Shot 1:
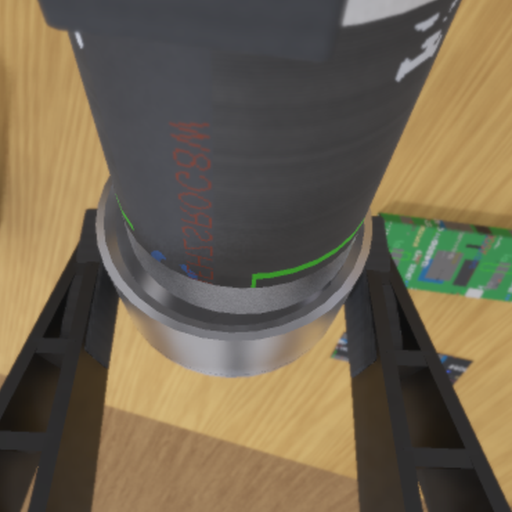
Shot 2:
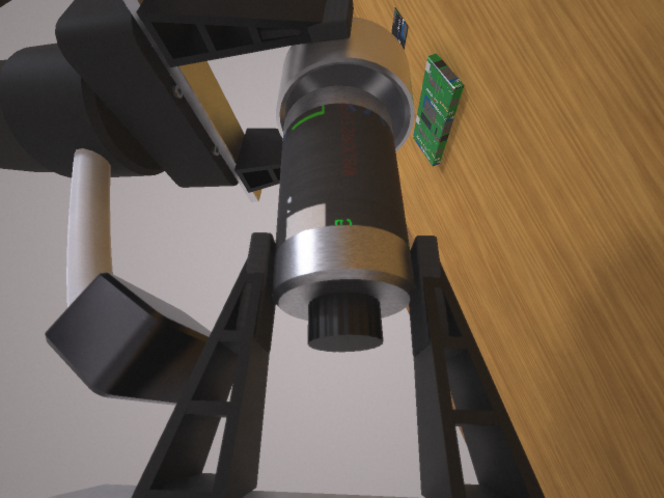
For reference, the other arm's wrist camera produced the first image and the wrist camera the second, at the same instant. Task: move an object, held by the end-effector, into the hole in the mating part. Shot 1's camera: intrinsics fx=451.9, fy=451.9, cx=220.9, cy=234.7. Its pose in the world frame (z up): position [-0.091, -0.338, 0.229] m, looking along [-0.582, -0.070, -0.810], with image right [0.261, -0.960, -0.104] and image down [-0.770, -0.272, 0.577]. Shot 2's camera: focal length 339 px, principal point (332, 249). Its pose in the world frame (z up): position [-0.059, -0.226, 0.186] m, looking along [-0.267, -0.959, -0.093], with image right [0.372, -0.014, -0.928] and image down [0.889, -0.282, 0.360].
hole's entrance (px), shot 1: (233, 207)
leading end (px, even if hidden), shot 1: (240, 216)
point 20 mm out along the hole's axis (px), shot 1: (235, 140)
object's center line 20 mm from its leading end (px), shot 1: (244, 142)
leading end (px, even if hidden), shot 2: (337, 130)
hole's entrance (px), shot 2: (344, 123)
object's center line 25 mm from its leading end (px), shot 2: (339, 177)
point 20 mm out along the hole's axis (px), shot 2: (343, 160)
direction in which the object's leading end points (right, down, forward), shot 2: [-0.02, -0.88, 0.48]
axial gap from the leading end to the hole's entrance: 1.7 mm
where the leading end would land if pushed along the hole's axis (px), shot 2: (337, 127)
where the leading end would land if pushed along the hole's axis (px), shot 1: (239, 220)
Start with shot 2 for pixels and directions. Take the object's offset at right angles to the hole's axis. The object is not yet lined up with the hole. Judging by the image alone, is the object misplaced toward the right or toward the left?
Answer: Toward the left
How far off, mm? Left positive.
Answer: 2.8 mm
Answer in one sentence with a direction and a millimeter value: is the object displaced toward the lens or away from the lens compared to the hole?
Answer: It is displaced 1.9 mm away from the lens.
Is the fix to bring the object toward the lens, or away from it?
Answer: Toward the lens, 1.9 mm.
